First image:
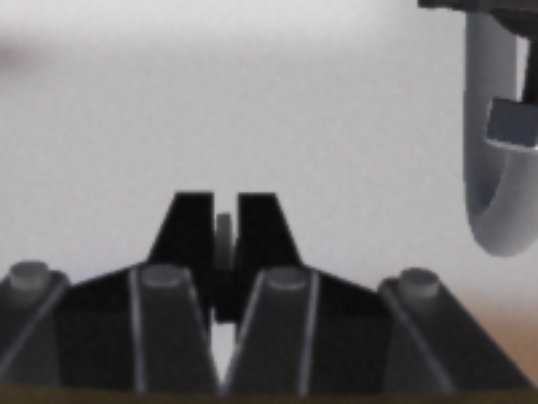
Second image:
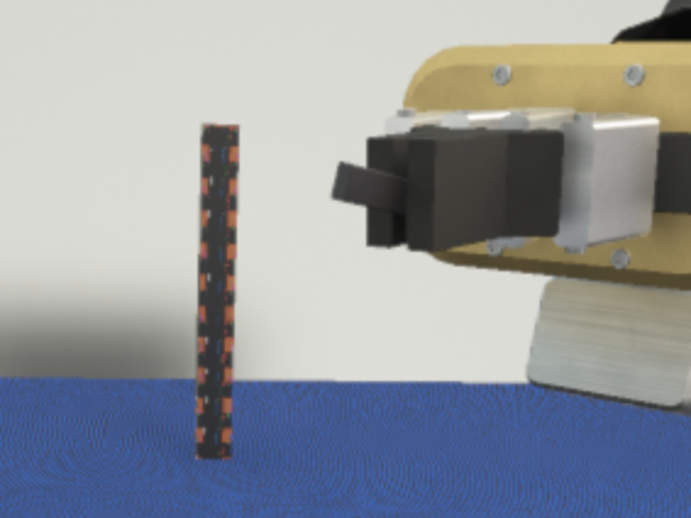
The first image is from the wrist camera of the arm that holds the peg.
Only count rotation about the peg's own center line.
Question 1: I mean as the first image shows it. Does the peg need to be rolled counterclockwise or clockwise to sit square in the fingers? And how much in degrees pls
clockwise, 7°
